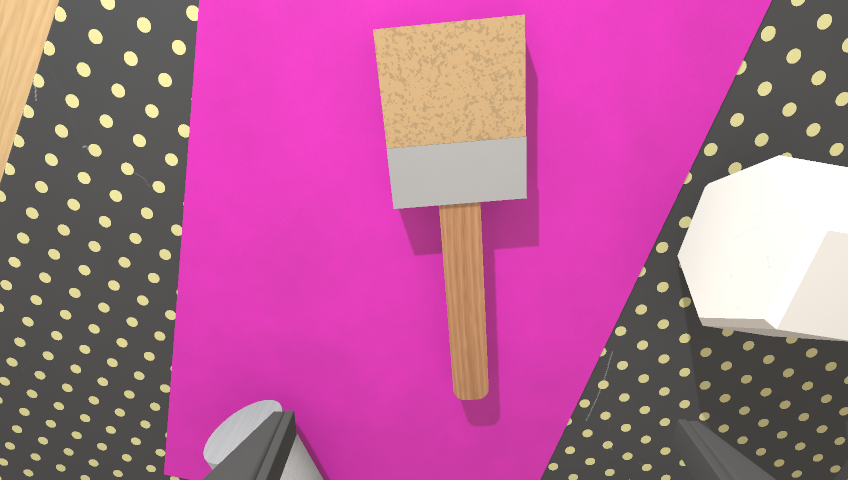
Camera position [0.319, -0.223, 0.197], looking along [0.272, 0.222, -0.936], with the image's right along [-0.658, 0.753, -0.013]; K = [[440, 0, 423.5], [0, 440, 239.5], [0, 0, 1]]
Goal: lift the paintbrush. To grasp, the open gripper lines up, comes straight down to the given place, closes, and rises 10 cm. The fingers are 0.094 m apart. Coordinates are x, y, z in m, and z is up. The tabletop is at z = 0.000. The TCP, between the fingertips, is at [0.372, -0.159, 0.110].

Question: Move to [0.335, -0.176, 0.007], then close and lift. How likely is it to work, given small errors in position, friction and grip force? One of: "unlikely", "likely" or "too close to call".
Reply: likely

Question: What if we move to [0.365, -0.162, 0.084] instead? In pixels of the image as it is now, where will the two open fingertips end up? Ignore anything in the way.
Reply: [325, 338] and [641, 345]

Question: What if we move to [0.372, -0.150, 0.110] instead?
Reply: [322, 442] and [692, 451]
